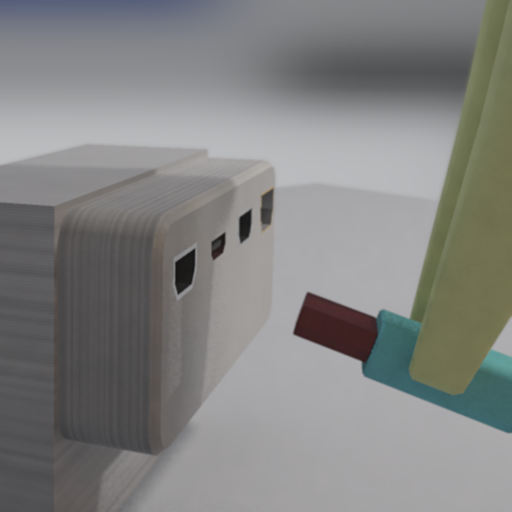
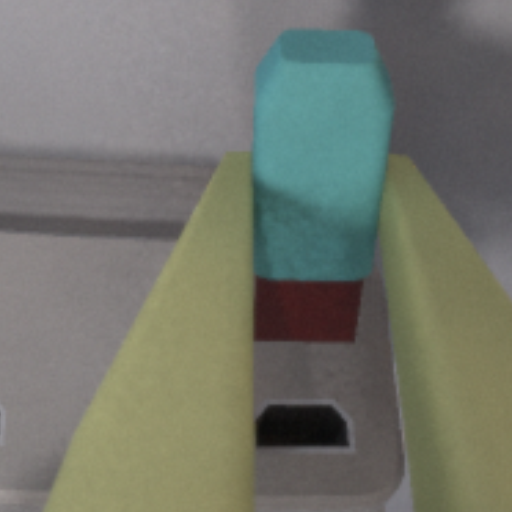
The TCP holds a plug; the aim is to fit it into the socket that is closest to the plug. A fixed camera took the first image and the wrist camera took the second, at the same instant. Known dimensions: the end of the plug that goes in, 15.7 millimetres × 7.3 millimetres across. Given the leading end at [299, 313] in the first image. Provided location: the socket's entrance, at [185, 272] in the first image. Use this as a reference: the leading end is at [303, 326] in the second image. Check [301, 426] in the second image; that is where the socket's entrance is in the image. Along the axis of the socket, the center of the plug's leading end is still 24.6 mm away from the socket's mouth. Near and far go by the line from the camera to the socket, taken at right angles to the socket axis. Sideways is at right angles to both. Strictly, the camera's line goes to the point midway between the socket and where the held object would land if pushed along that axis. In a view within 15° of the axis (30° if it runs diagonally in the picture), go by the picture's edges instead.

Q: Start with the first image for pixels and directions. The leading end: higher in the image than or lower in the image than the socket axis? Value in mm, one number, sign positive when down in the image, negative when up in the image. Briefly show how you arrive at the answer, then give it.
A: Leading end at [299, 313], socket at [185, 272]
Gap along the axis ≈ 24.6 mm
Pushed straight in, it lands at [189, 301]
Its miss has a component of 28.4 px down in the image
Scale that way ≈ 4.44 px/mm
Offset = 28.4 / 4.44 = 6.4 mm
Answer: 6.4
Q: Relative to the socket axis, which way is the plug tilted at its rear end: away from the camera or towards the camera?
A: Away
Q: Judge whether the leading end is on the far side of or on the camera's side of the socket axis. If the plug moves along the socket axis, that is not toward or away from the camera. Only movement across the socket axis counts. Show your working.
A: The first image: leading end at [299, 313], socket at [185, 272]
The second image: leading end at [303, 326], socket at [301, 426]
Let g be the gap along the axis, d the offset away from the first image's camera, and s the offset downward in the first image
s ≈ 6.4 mm
In the first image it looks 25.2 mm out along the axis: 0.96 g + 0.26 d = 25.2
In the second image it looks -7.0 mm across the axis (right is positive): -0.97 d - 0.26 s = -7.0
Solving: g = 24.8 mm, d = 5.5 mm
Answer: Far side
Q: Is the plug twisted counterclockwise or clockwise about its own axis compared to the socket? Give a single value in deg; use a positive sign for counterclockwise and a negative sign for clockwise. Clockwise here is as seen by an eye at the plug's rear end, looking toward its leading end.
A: -4
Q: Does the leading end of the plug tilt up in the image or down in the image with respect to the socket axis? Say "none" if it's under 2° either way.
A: Up
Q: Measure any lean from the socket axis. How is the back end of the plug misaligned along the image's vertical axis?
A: Tilted down
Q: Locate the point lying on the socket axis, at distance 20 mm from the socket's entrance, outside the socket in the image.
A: [275, 281]
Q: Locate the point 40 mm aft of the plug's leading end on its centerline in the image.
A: [489, 386]
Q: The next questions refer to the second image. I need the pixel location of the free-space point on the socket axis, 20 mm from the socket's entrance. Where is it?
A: [324, 382]
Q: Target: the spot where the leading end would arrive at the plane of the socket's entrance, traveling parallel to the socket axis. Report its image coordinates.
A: [277, 386]
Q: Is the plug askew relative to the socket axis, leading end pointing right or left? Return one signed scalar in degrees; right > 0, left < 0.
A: 13
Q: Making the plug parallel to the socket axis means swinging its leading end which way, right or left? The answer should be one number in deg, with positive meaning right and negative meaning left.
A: -13
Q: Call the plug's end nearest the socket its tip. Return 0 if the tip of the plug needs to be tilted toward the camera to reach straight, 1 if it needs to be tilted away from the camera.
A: 1
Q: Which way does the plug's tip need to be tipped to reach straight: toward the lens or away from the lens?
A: Away from the lens, by 13°.
